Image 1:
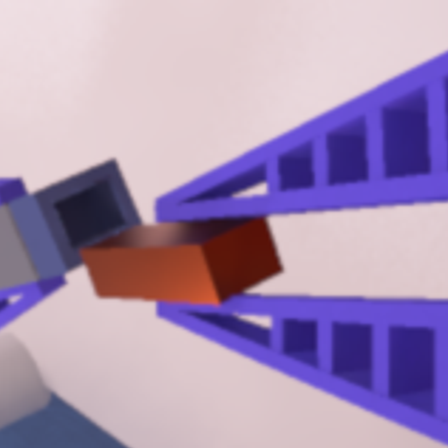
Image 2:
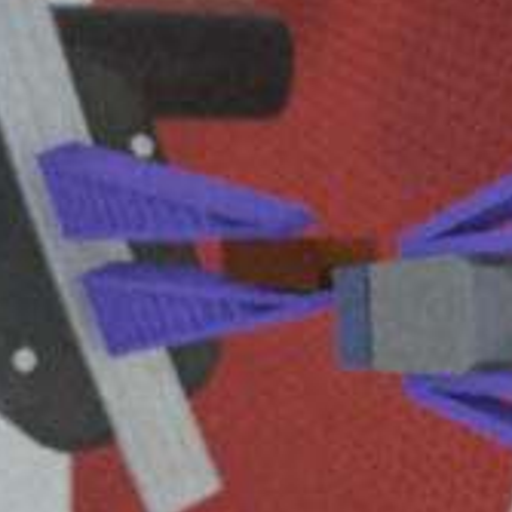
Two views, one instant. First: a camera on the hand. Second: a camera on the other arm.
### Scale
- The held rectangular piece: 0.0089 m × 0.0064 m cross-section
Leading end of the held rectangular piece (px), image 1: (117, 260)
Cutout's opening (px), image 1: (92, 213)
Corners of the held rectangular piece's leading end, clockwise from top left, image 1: (79, 249), (137, 225), (153, 271), (96, 297)
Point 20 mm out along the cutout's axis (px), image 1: (180, 183)
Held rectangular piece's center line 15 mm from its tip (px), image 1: (180, 259)
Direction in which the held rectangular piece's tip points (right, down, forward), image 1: [-0.54, 0.05, 0.84]
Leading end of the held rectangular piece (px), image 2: (349, 264)
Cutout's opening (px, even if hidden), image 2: (386, 316)
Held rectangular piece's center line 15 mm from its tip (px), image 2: (289, 261)
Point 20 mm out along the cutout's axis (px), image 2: (314, 318)
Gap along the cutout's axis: 4.7 mm
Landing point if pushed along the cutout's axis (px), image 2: (368, 262)
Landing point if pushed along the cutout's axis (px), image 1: (98, 265)

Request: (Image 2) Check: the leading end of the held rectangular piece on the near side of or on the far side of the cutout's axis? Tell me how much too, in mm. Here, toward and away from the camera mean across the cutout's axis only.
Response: 1.9 mm to the near side

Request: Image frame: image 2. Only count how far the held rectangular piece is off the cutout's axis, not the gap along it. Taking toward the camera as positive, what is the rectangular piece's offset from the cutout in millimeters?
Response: 1.9 mm

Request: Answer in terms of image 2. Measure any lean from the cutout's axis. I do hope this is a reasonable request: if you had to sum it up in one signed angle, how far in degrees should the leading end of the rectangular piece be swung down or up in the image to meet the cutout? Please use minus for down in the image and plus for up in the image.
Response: +5°

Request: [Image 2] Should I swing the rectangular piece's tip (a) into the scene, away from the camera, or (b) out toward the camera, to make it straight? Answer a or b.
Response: b

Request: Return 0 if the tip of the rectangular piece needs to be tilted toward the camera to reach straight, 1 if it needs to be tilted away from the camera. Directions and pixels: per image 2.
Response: 0

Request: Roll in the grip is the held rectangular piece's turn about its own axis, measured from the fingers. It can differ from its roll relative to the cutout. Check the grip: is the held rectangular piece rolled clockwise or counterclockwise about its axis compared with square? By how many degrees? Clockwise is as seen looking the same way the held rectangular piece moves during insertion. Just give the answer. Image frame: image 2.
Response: 20° counterclockwise
